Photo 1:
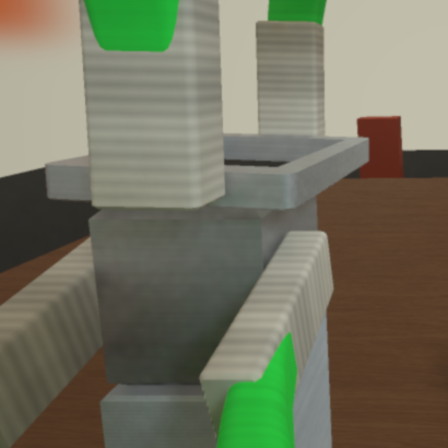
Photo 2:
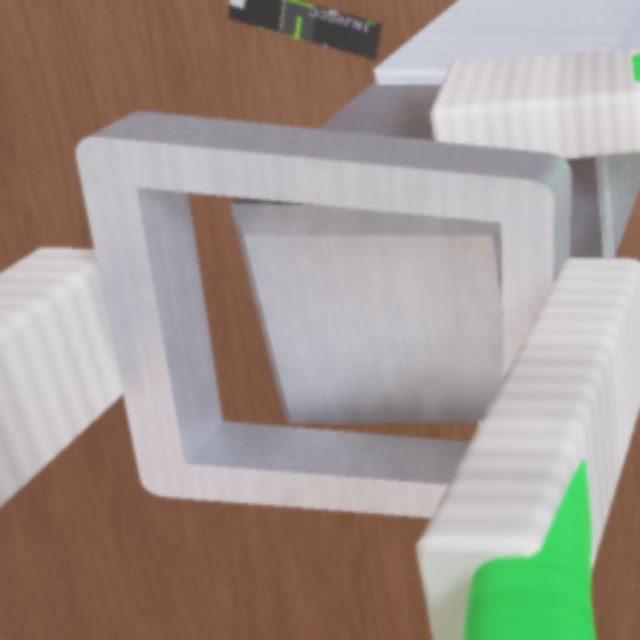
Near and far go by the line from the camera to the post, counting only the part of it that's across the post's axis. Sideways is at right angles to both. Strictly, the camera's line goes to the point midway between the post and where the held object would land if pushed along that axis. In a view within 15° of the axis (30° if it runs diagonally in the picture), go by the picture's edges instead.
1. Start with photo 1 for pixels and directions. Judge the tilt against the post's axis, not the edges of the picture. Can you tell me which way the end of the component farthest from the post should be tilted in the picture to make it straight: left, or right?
Left
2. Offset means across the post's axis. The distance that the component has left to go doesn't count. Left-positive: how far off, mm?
-3 mm
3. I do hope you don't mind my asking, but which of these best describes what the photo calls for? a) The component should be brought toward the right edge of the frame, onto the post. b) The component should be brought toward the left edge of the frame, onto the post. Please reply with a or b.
b
